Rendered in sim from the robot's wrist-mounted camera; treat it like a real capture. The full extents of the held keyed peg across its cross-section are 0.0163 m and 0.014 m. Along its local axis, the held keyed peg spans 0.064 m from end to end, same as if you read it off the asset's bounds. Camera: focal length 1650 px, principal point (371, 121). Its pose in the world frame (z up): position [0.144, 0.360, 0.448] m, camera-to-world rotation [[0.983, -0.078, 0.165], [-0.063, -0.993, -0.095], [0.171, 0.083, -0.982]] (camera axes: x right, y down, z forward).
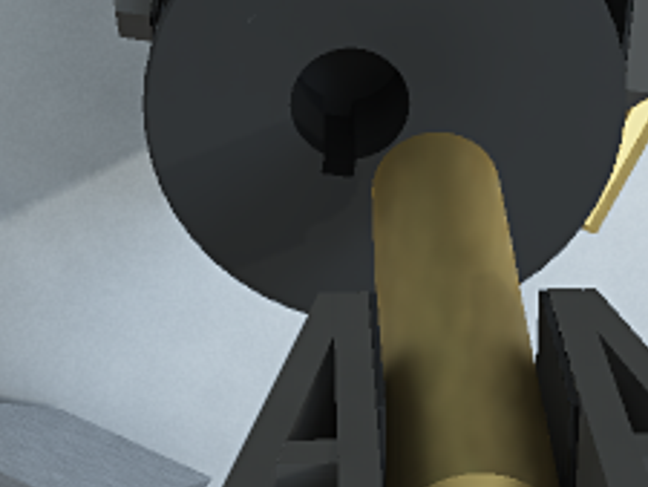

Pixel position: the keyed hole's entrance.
(350, 104)
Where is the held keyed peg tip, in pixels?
(435, 187)
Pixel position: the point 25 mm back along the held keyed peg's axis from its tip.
(448, 300)
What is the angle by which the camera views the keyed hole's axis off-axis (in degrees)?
21
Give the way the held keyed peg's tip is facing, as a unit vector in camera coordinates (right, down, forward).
[-0.01, -0.40, 0.92]
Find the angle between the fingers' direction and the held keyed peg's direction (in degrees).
2
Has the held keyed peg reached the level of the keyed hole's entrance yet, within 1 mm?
no
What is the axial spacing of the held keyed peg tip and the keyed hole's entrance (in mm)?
17.8
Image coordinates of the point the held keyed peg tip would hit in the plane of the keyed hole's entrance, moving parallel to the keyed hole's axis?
(425, 126)
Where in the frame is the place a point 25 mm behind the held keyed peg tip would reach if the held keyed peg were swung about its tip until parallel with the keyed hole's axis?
(453, 293)
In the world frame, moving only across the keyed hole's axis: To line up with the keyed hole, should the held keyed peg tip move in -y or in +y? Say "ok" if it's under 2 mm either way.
+y
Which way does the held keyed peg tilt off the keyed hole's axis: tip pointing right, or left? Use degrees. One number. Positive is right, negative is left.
1
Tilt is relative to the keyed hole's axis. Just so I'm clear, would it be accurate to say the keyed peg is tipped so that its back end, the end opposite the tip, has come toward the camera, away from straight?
No
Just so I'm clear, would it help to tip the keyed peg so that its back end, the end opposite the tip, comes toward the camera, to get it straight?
Yes
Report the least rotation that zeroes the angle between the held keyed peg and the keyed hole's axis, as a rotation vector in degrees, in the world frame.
[-2, 1, 0]
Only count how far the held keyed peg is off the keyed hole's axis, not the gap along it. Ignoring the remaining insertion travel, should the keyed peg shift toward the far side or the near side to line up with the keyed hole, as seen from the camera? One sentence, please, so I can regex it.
It should shift toward the near side.
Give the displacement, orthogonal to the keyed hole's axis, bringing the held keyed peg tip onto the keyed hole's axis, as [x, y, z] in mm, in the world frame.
[-8.9, 3.4, -0.4]
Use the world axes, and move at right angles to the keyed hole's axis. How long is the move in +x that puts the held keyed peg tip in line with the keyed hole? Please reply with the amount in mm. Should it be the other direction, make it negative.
-8.9
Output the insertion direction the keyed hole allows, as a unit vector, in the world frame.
[0.15, 0.28, -0.95]
